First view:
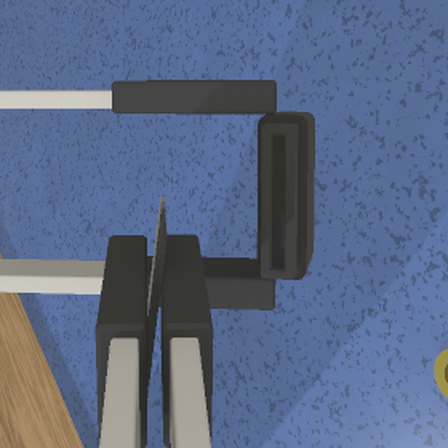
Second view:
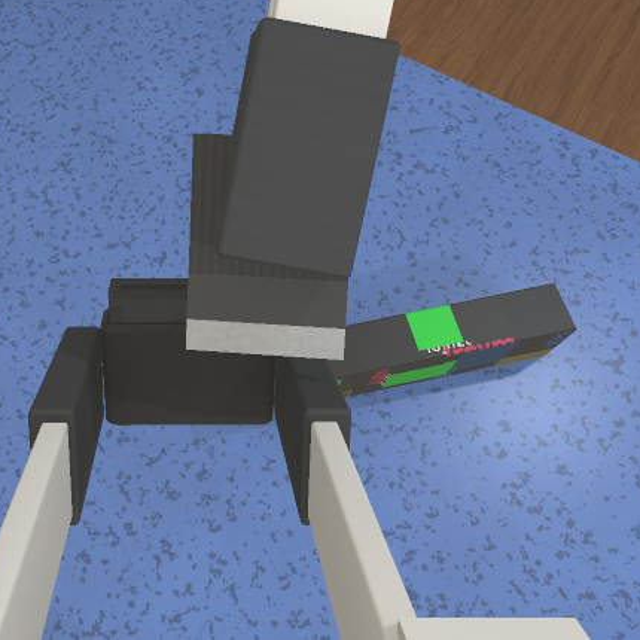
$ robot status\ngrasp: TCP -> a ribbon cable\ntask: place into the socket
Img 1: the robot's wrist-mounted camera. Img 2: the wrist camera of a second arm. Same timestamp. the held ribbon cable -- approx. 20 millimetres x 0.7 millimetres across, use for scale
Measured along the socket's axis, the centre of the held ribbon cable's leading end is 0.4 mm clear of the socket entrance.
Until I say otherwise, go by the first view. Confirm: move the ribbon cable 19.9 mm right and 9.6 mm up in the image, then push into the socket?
Not yet. Swing the ribbon cable's rear end 16 deg left and 2 deg up in the image, pivoting on its leading end. Twist it 7 deg counterclockwise, as seen from its rear end. Then make that move, and push it straight in.
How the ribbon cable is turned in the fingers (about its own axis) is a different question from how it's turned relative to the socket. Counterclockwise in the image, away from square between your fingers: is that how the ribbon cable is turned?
No
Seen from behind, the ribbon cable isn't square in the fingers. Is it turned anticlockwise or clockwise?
clockwise
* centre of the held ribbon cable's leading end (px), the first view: [155, 256]
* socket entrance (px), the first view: [277, 202]
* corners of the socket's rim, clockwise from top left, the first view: [272, 135], [284, 135], [283, 269], [271, 268]
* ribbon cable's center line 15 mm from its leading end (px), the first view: [155, 283]
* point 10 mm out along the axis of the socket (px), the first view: [269, 212]
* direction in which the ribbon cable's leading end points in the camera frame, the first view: [-0.03, -0.11, 0.99]
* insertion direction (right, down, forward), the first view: [0.25, -0.07, 0.97]
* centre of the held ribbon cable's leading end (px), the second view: [263, 353]
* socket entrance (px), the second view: [188, 285]
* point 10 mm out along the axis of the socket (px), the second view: [188, 225]
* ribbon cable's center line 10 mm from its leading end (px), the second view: [267, 276]
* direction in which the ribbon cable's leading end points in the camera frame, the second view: [-0.03, 0.99, 0.13]
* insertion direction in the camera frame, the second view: [0.01, 0.92, 0.40]
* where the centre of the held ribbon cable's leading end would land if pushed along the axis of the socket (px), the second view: [263, 356]
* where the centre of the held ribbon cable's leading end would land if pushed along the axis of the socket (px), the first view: [156, 256]
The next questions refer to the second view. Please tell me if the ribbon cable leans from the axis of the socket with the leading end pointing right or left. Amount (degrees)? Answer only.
1 deg left
